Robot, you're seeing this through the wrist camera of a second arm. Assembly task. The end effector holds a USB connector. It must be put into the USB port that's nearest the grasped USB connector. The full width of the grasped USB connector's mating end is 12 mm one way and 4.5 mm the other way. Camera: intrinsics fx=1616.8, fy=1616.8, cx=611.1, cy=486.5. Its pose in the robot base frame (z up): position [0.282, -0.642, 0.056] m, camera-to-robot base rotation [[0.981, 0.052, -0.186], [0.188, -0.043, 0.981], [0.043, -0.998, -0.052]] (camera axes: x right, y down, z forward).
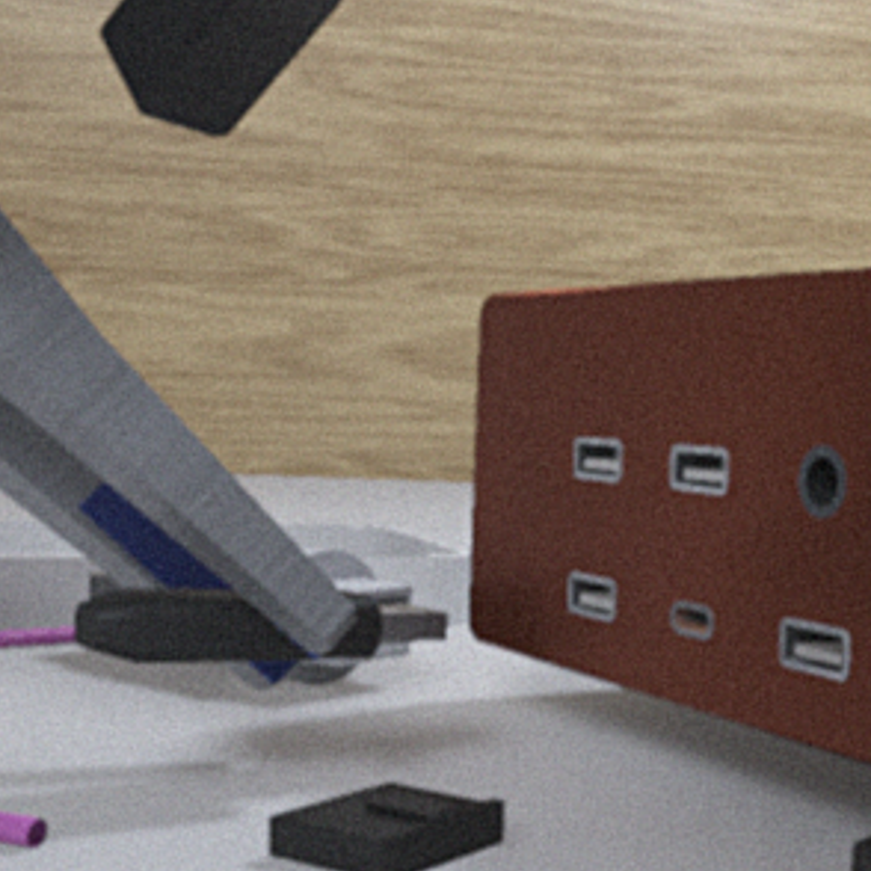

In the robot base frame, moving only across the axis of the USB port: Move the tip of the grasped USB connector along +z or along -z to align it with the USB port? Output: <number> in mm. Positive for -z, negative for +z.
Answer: -3.3
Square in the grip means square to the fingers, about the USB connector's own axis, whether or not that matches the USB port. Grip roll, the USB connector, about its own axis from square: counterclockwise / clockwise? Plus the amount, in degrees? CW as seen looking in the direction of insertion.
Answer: clockwise, 20°
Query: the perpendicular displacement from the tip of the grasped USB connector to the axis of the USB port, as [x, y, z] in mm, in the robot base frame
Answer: [0.5, -0.5, 3.3]
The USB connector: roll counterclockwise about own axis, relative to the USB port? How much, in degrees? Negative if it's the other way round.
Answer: 2
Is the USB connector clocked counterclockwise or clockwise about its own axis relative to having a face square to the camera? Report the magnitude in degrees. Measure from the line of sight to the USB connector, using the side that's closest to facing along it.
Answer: clockwise, 6°
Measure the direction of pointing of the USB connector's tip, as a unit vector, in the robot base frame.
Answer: [0.69, 0.72, -0.04]
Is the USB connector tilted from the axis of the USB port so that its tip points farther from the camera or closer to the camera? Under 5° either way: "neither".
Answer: neither
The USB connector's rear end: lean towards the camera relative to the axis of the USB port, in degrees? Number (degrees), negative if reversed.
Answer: 3
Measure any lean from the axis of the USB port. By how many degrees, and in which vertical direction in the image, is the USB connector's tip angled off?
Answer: 2° down
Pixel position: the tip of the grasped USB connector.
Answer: (429, 622)
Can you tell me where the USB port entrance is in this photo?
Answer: (591, 596)
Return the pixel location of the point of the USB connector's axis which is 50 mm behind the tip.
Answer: (106, 626)
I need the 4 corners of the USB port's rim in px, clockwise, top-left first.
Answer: (572, 577), (612, 586), (611, 616), (571, 606)
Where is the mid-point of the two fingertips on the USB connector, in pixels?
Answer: (309, 656)
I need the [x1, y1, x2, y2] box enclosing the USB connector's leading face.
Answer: [409, 604, 449, 641]
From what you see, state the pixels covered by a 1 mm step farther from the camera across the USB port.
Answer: 3.3
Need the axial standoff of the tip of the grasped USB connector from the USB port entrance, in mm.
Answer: 28.9 mm
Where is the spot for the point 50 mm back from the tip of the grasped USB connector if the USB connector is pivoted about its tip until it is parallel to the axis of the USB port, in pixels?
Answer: (100, 636)
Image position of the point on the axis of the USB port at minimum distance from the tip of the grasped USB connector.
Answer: (432, 602)
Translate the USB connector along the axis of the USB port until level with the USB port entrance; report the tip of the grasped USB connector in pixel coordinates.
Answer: (588, 616)
